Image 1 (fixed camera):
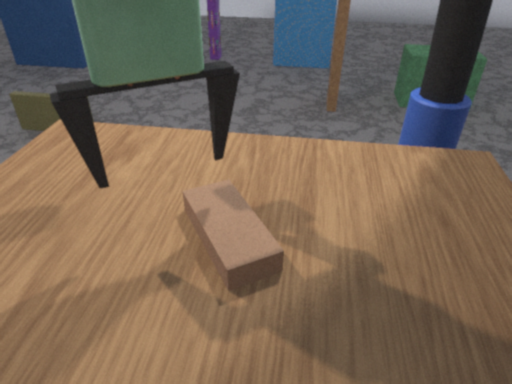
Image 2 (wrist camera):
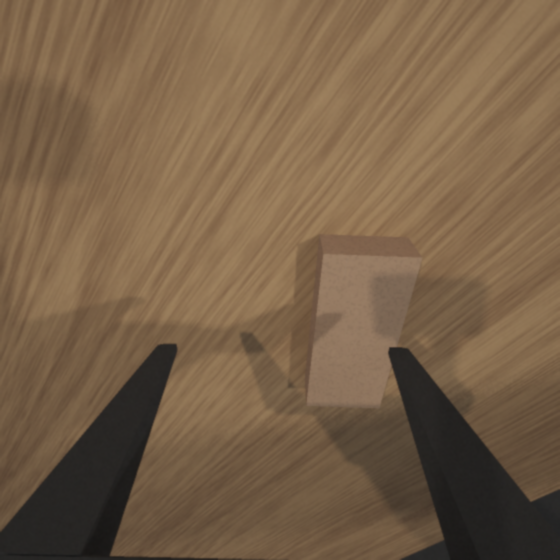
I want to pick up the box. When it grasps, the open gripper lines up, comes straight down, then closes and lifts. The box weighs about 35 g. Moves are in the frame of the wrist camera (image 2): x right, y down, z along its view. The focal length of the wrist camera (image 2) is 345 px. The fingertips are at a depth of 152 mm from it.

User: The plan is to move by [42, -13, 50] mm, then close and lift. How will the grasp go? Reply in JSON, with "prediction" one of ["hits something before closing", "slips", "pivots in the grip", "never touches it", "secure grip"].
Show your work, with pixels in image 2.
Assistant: Open fingertips: [273, 308] and [432, 310]
Their height above the table: 16 mm
Way in: clear.
The fingers overlap it by 8 mm from their tips.
Width at the pads: 49 mm
Once gripped, the pads press on it head-on.
Weight: about 35 g
Center of mass: [352, 329], 19 mm horizontally from the middle of where it's gripped
The pads can hold that.
Answer: {"prediction": "secure grip"}
